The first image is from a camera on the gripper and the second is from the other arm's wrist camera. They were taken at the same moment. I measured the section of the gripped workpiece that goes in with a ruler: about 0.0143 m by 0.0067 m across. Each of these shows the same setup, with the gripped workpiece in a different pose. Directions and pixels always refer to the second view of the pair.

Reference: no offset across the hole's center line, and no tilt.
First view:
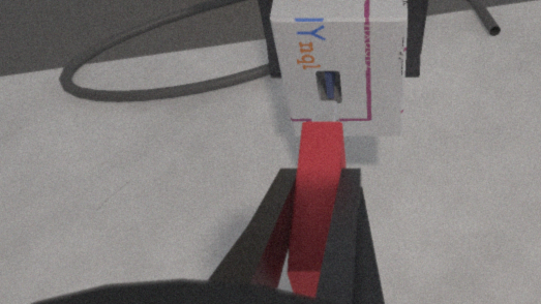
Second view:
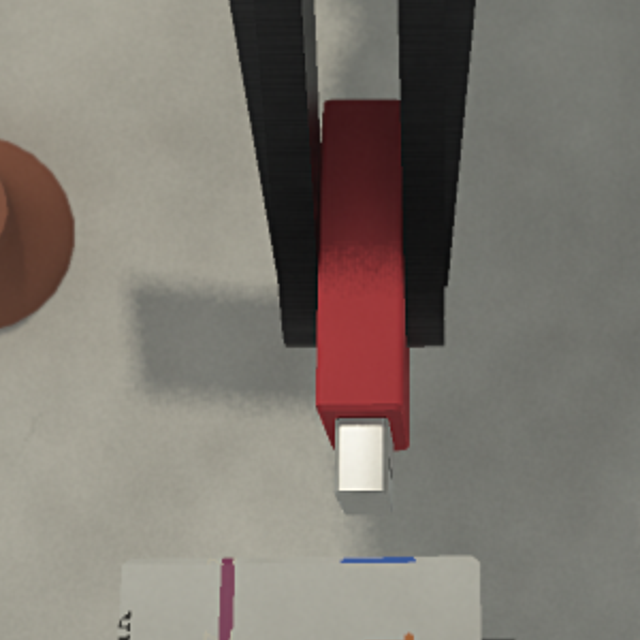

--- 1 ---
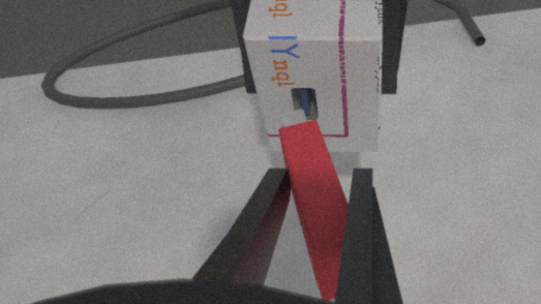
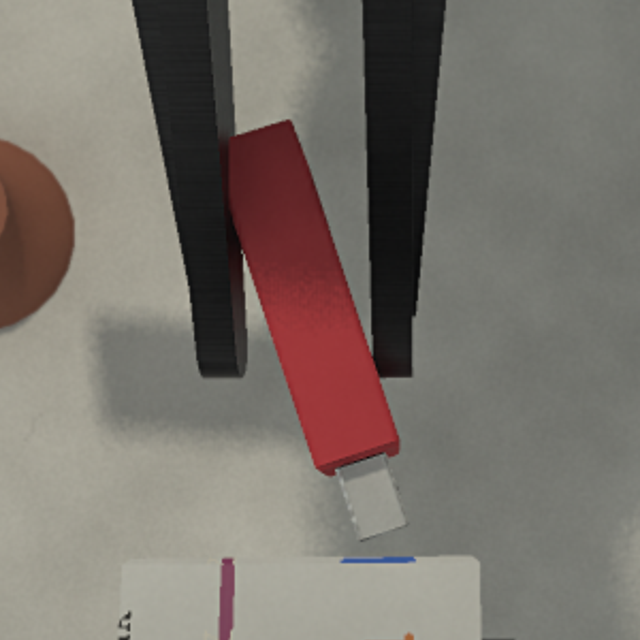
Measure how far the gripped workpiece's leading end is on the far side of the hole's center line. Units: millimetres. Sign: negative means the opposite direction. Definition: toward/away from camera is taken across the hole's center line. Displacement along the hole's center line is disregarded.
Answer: 1.9

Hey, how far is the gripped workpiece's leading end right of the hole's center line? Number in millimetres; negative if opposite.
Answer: 2.6

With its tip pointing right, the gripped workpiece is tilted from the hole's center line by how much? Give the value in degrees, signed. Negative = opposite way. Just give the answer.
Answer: 18.7

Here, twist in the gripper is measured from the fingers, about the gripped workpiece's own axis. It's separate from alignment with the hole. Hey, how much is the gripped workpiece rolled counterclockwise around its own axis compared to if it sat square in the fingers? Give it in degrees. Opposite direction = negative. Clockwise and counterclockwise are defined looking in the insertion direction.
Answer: 1.9
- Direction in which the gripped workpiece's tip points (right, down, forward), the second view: [0.32, 0.95, 0.00]
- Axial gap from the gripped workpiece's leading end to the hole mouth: 7.7 mm

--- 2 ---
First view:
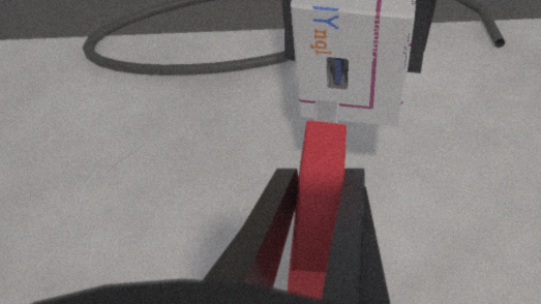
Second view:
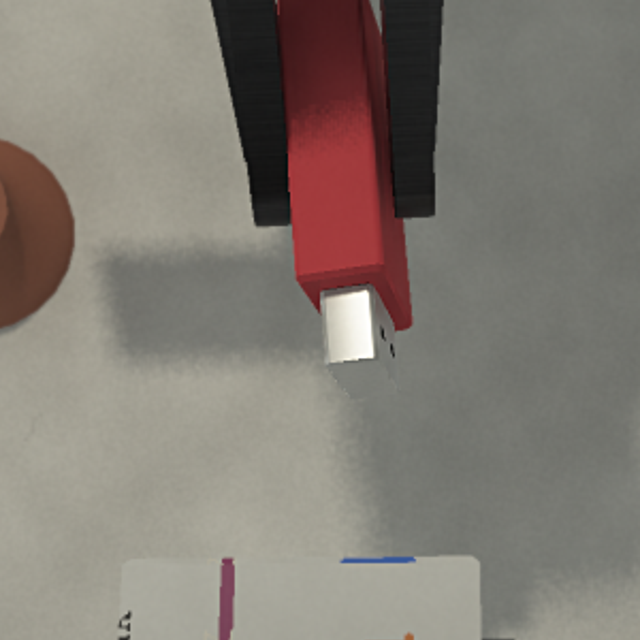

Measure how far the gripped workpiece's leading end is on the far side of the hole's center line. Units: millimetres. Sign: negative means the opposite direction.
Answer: -8.2

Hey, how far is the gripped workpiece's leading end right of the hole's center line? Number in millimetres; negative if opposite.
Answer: -0.2

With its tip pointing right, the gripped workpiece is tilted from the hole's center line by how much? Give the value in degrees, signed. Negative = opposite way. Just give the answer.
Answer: 4.9

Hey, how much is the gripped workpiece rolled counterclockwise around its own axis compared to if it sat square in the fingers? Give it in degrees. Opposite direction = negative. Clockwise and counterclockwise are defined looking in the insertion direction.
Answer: -11.3
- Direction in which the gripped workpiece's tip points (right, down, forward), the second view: [0.09, 0.97, -0.22]
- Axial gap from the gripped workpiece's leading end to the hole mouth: 25.1 mm

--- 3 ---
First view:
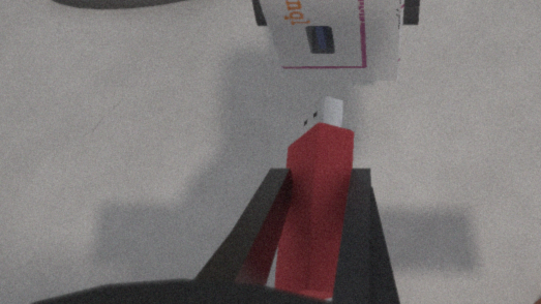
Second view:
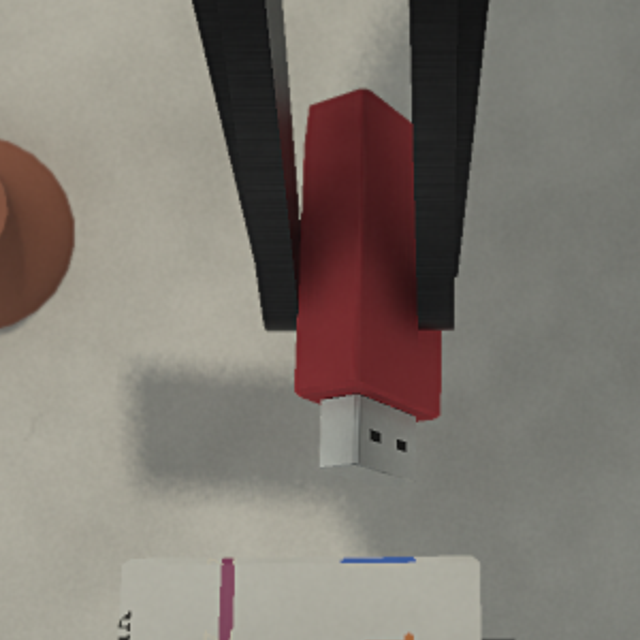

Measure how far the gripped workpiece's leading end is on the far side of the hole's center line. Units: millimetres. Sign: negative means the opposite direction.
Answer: 8.5

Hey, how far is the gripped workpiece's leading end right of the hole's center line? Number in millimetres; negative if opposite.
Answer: 0.4

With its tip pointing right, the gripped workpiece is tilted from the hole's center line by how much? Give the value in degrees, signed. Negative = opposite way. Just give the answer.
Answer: -1.1

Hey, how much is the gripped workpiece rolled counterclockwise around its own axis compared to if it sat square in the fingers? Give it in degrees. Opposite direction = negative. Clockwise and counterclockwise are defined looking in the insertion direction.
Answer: -31.6
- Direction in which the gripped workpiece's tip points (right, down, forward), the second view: [-0.02, 0.98, -0.18]
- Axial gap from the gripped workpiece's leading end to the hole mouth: 16.8 mm
